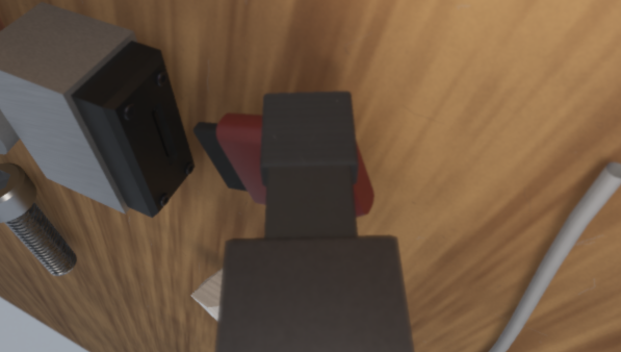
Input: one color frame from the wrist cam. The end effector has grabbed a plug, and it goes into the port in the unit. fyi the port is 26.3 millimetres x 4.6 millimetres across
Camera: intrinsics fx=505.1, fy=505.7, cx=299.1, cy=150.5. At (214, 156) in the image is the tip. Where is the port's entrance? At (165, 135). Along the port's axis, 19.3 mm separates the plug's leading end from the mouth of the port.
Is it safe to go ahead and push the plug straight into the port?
Not yet. Tilt the plug's tail end 10° down in the image and 16° away from the camera, pivoting on its tip. Shift the plug 1.4 mm away from the camera. Then guide it straight in.
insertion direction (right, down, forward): [-0.90, -0.33, 0.30]
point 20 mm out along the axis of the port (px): (218, 156)
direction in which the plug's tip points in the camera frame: [-0.84, -0.09, 0.53]
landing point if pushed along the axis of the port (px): (162, 136)
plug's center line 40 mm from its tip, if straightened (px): (336, 203)
